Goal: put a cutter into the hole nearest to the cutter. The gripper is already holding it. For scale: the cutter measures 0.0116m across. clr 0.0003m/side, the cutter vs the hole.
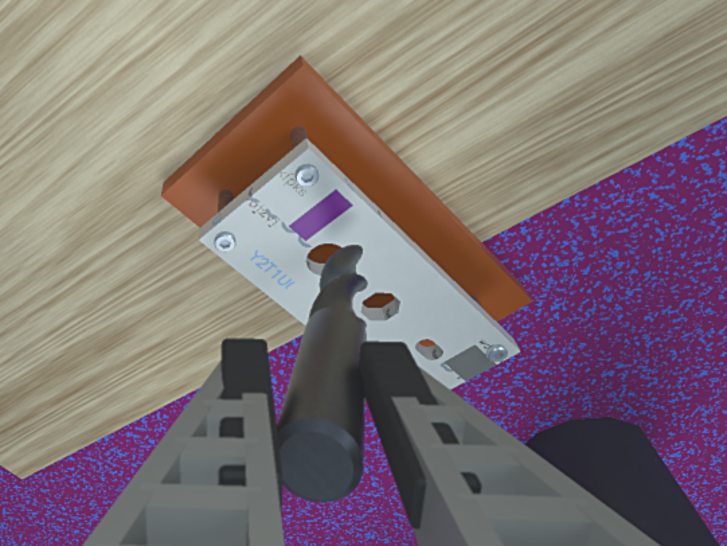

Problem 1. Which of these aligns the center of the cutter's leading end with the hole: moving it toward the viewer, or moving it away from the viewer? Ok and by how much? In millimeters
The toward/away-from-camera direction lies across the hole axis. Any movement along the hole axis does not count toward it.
6.3 mm away

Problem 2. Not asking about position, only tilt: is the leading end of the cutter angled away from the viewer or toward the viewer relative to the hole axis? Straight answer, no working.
away

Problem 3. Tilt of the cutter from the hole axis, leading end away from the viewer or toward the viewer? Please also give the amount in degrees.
24.6° away

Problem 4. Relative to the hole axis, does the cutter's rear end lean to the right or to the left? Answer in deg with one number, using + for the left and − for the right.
+6.3

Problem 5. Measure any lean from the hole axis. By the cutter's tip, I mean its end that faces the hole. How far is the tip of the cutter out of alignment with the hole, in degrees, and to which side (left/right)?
6.3 degrees, right

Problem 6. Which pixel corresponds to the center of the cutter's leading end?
(346, 260)

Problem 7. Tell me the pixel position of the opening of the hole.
(326, 259)

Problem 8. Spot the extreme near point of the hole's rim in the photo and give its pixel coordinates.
(322, 243)

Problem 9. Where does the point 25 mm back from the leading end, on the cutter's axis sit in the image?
(342, 287)

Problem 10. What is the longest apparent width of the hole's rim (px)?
42

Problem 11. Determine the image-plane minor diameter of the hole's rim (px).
32

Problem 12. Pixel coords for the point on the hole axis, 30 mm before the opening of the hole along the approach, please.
(341, 330)

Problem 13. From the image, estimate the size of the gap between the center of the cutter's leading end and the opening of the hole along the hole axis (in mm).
10.3

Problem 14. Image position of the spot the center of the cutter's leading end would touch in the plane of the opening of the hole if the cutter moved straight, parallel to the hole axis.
(341, 239)
